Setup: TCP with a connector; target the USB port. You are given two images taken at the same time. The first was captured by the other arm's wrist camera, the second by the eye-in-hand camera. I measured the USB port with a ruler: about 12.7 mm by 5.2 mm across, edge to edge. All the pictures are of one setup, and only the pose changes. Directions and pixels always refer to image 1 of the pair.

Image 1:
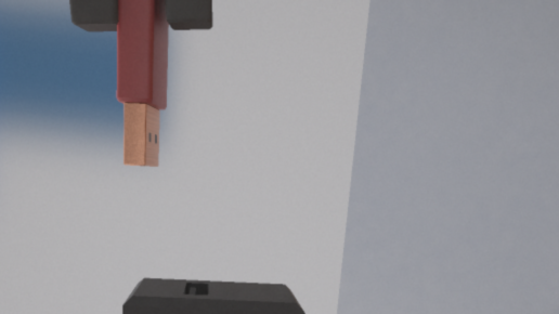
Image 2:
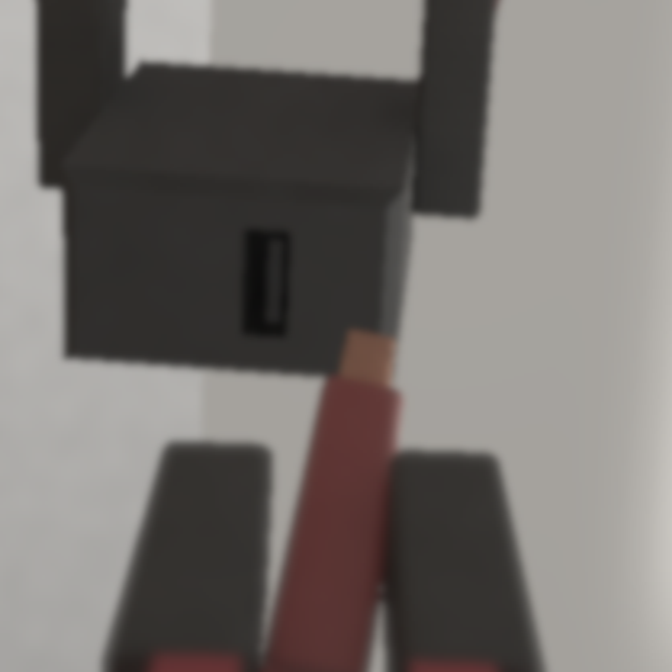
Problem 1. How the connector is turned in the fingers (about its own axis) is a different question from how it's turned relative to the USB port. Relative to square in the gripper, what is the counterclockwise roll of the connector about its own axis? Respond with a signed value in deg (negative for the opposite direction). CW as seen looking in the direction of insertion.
-7

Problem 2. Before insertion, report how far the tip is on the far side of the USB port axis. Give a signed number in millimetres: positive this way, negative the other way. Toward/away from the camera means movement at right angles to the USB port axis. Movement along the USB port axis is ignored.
0

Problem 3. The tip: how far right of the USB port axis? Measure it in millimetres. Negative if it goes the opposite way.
-12

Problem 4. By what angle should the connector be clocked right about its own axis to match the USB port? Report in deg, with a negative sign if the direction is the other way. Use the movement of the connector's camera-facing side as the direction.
7

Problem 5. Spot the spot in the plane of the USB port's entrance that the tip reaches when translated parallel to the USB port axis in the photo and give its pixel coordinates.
[139, 287]

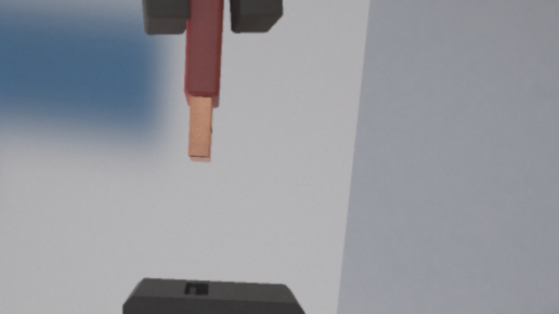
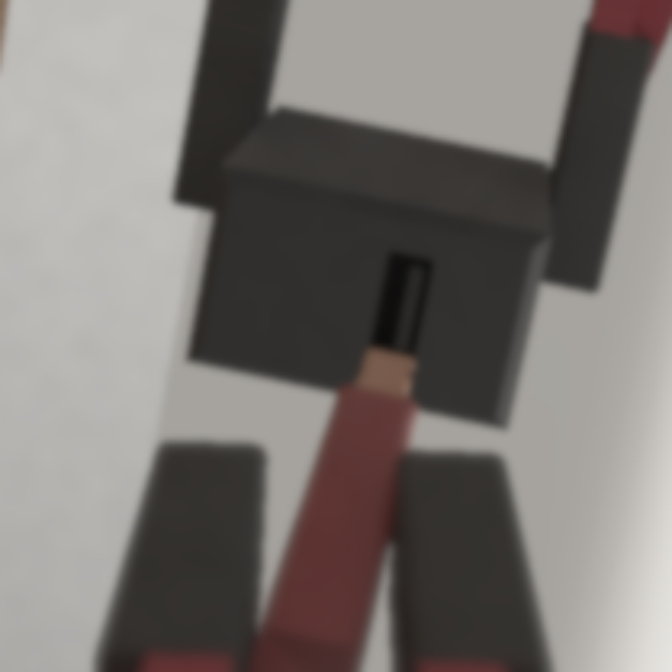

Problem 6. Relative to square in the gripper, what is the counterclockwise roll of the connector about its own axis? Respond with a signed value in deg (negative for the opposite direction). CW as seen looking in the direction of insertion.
-8

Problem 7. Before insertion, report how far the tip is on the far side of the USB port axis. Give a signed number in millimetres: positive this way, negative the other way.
2

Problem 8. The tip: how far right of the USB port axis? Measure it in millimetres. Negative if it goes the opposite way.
0

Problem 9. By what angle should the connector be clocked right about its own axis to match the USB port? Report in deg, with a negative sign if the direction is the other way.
1

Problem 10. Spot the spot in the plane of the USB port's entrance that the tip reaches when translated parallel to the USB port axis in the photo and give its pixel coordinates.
[194, 287]

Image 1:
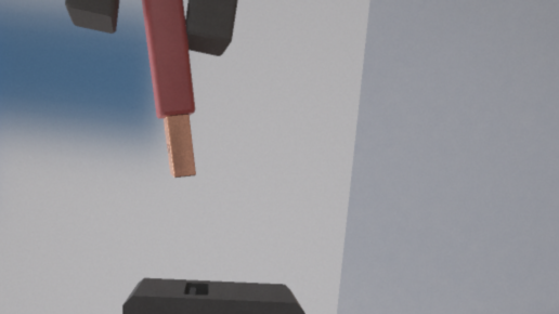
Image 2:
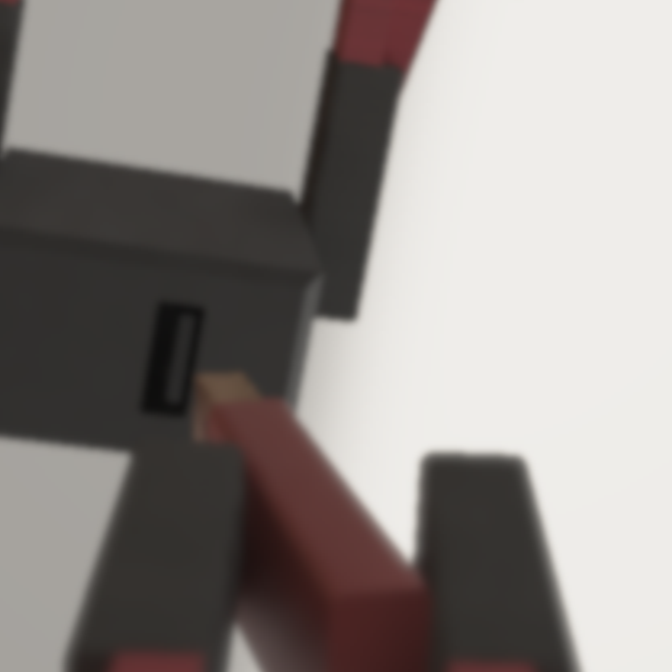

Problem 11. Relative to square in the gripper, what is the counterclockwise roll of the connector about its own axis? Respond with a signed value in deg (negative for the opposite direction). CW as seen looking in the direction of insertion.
0

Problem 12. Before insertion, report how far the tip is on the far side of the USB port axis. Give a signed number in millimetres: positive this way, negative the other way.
-1

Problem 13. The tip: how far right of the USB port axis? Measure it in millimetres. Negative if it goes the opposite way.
-4

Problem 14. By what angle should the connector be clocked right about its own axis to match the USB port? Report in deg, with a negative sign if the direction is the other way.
-8

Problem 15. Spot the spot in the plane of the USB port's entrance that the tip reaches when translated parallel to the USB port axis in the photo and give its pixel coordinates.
[179, 289]

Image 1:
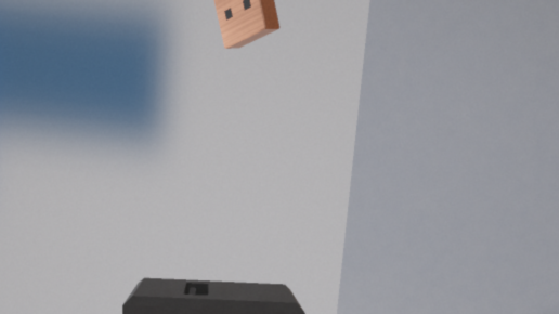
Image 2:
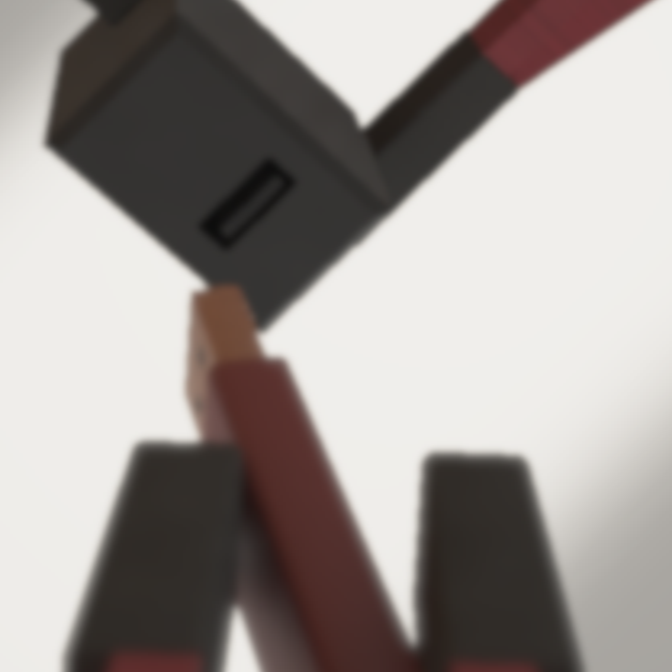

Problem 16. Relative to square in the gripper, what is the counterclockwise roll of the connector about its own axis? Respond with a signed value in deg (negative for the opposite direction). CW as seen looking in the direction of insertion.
-3

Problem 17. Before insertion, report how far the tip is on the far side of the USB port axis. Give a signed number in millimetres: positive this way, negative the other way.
0

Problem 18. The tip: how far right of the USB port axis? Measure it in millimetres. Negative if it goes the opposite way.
9

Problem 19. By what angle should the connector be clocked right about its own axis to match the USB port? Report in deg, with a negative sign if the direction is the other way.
-42

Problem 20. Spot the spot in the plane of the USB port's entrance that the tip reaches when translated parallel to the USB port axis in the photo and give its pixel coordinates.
[238, 291]

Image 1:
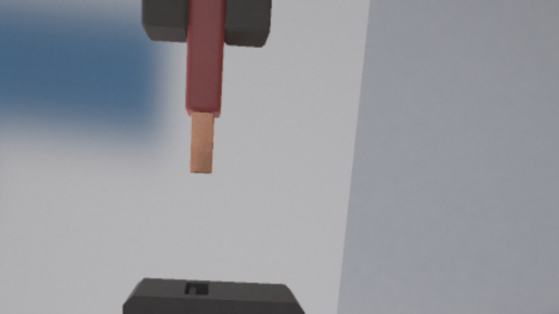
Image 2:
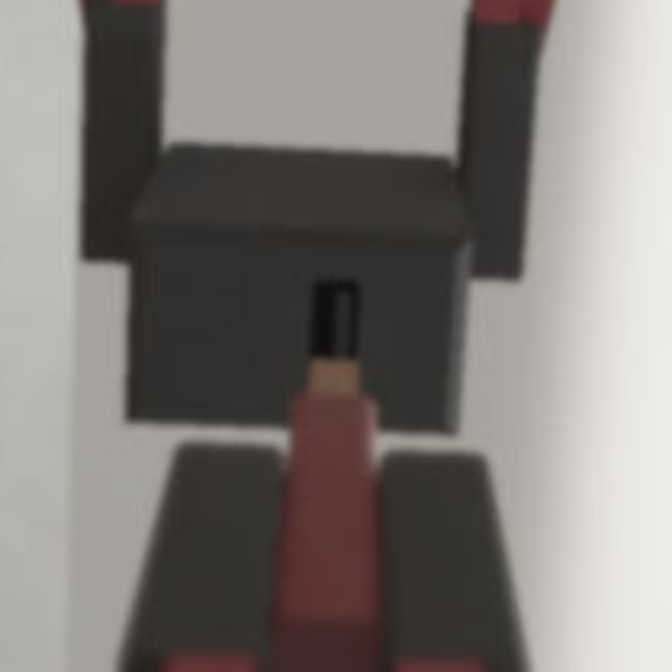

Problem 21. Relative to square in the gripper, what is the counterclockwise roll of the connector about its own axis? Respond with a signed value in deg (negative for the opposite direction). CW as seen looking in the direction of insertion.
0

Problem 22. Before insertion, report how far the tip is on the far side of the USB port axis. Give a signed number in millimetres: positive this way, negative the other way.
0

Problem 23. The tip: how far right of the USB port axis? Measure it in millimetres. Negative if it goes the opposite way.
0

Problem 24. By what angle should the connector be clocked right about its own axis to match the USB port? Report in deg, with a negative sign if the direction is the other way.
0

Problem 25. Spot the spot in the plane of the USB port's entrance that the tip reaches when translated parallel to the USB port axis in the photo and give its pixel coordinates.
[196, 288]
